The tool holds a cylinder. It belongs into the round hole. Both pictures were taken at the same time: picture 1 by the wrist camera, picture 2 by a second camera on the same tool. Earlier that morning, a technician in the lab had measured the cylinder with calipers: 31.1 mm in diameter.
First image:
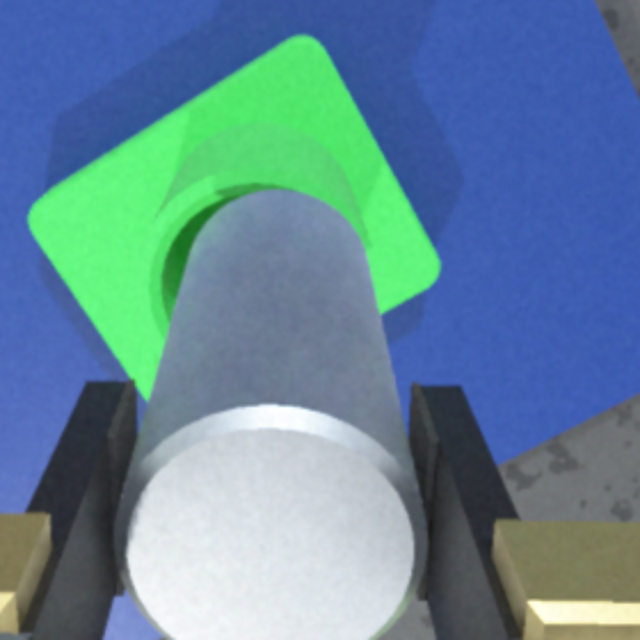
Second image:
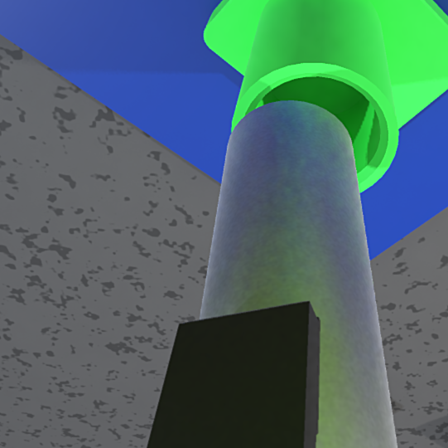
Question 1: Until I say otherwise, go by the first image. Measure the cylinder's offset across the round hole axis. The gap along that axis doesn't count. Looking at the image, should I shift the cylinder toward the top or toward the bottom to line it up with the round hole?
Shift it toward the bottom of the image.
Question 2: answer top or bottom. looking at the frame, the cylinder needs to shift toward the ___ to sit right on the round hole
bottom
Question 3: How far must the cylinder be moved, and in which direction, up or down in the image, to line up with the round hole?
5.0 mm down
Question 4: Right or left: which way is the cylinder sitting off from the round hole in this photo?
right
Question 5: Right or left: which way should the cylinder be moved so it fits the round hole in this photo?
left
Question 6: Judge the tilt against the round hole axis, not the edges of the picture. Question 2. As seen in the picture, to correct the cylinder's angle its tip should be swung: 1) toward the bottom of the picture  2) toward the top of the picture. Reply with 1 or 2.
1
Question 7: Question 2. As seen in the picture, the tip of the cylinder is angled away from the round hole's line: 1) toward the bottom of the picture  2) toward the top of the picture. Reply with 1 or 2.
2
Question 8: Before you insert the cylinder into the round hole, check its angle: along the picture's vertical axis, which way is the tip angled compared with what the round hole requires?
Up
